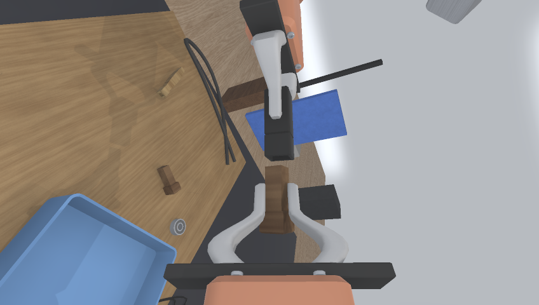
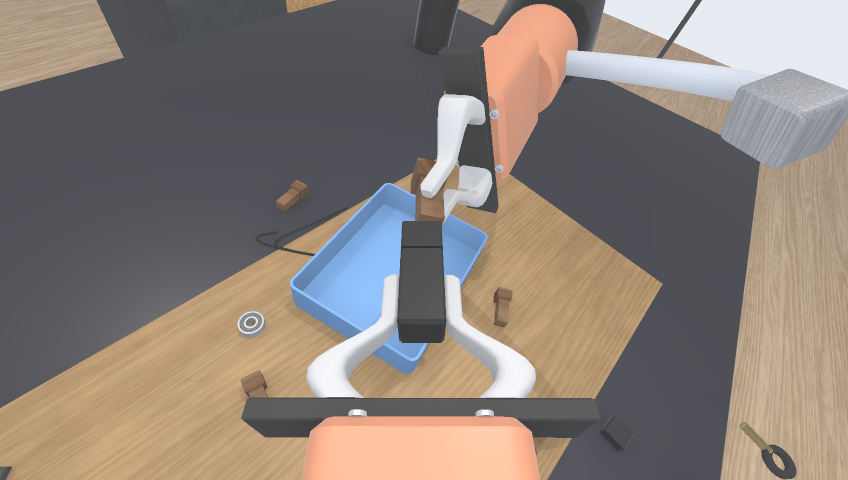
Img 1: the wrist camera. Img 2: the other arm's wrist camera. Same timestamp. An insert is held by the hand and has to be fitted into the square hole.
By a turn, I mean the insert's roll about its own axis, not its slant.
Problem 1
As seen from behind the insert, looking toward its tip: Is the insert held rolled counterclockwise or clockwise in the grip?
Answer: Counterclockwise

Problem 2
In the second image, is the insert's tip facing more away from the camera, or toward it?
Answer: Toward

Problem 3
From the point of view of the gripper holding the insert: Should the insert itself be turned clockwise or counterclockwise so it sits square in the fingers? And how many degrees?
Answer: Clockwise, 27°
